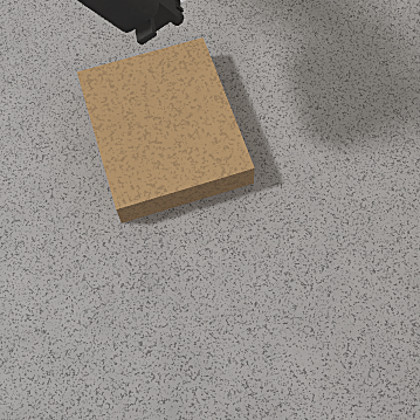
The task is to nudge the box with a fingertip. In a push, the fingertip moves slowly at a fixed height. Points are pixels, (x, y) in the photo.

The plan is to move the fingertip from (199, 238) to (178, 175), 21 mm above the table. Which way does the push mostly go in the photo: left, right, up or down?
up

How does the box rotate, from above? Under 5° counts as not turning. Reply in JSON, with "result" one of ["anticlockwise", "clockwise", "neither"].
{"result": "neither"}
